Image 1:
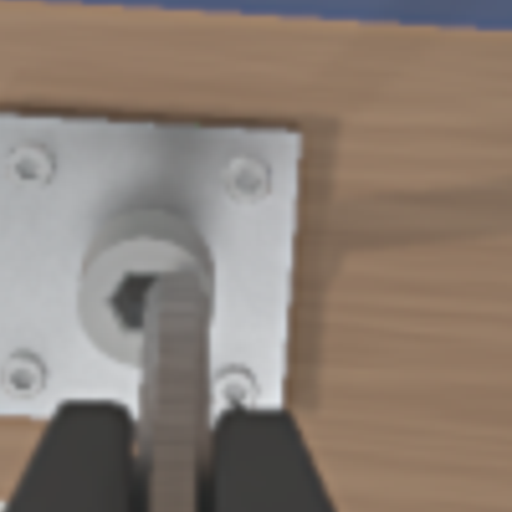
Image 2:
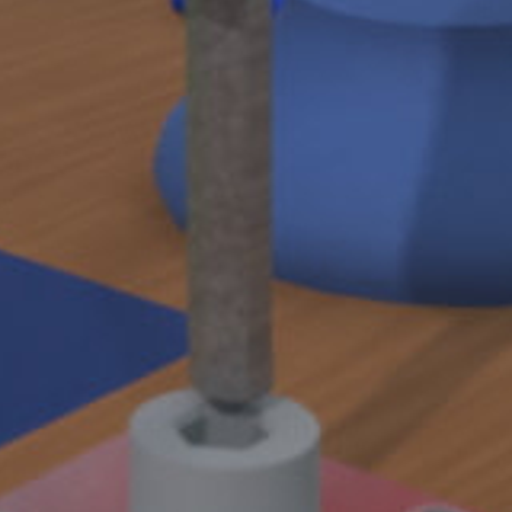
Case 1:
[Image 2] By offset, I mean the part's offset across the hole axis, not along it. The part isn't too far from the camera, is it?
Yes, it is.

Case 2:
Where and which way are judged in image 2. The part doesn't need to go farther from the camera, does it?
No, it doesn't.
